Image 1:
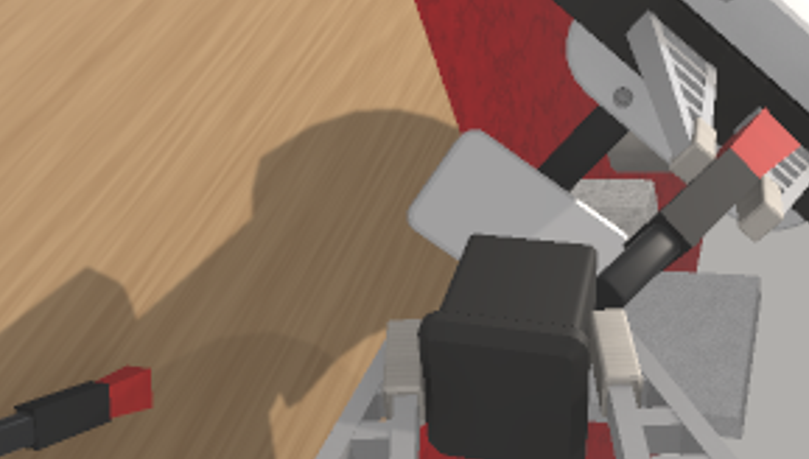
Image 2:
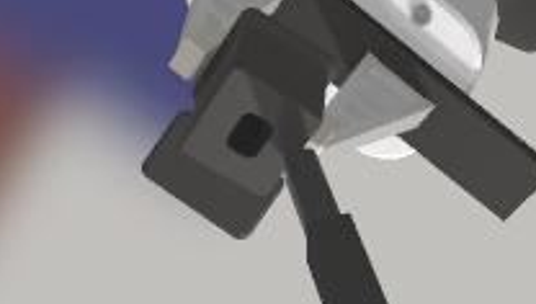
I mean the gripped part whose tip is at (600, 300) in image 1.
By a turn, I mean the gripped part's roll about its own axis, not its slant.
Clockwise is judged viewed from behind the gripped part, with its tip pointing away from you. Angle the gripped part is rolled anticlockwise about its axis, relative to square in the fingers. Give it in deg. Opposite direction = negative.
-4
